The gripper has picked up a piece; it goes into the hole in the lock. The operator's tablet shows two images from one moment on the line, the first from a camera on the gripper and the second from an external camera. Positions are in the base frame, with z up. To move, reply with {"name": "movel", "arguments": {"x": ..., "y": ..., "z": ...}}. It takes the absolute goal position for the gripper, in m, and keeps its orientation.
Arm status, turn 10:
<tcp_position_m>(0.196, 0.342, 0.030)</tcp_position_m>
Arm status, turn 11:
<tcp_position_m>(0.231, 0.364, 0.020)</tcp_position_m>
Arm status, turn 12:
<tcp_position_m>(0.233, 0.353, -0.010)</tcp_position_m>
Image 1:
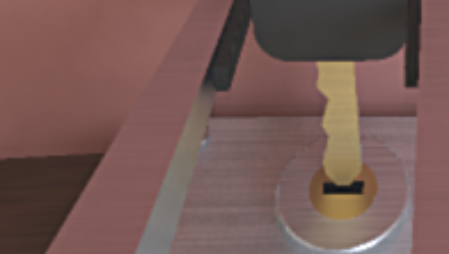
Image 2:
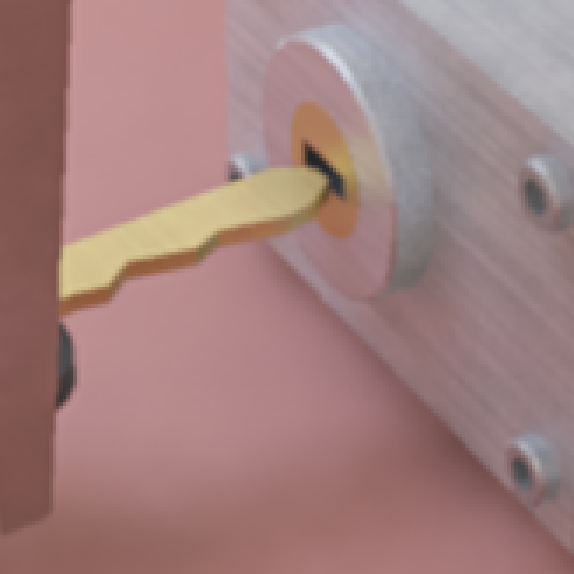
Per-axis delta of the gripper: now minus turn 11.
(0.002, -0.011, -0.030)

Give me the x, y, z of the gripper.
(0.233, 0.353, -0.010)
